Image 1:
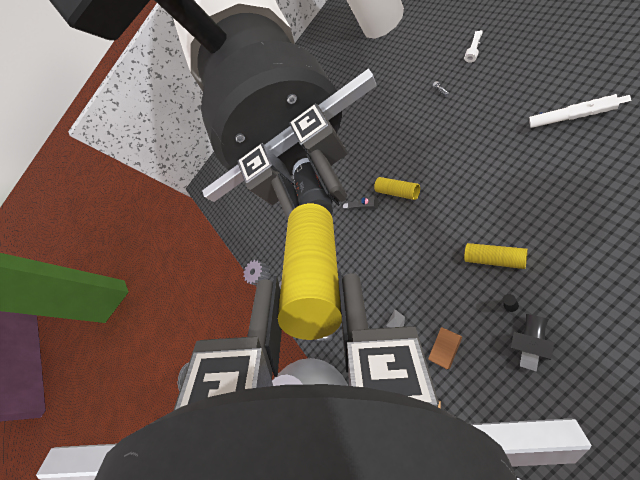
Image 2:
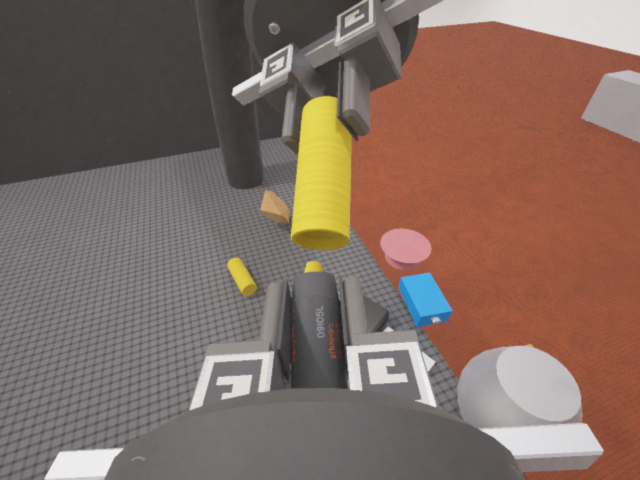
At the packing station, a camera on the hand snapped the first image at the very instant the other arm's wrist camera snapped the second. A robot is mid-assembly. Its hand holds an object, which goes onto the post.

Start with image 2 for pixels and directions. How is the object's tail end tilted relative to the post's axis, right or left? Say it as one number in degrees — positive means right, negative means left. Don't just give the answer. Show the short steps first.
Leading end at (320, 240)
50 mm back along its center line: (326, 125)
If it were straight, that would be at (313, 131)
The difference has a component of 13.2 px right
At about 2.46 px/mm, that's 13.2 / 2.46 = 5.4 mm
Its tail end leans asin(5.4 / 50) = 6° that way, so its leading end points left
=> 6

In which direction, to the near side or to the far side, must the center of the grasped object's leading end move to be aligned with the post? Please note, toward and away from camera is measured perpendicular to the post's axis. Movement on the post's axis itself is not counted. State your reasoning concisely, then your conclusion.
Image 2: leading end at (320, 240), post at (313, 263)
Image 1: leading end at (310, 222), post at (319, 218)
Let g be the gap along the axis, d the offset away from image 2's camera, and s the offset to the right in image 2
s ≈ 2.7 mm
In image 2 it looks 7.8 mm out along the axis: 0.93 g - 0.37 d = 7.8
In image 1 it looks 0.6 mm out along the axis: 0.56 g + 0.76 d + 0.34 s = 0.6
Solving: g = 6.4 mm, d = -5.1 mm
=> far side

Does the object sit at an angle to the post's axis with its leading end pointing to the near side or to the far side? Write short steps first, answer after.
Leading end at (320, 240)
50 mm back along its center line: (326, 125)
If it were straight, that would be at (313, 131)
The difference has a component of 6.3 px to the near side
At about 1.82 px/mm, that's 6.3 / 1.82 = 3.5 mm
Its tail end leans asin(3.5 / 50) = 4° that way, so its leading end points to the far side
=> far side

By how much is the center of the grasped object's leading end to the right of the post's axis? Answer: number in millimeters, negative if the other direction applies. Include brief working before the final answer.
Leading end at (320, 240), post at (313, 263)
Gap along the axis ≈ 6.4 mm
Pushed straight on, it lands at (321, 257)
Its miss has a component of 7.9 px right
Scale that way ≈ 2.9 px/mm
Offset = 7.9 / 2.9 = 2.7 mm
=> 2.7
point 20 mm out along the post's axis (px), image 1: (326, 244)
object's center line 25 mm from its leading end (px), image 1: (310, 258)
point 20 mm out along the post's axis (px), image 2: (311, 214)
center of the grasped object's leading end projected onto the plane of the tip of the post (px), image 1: (308, 215)
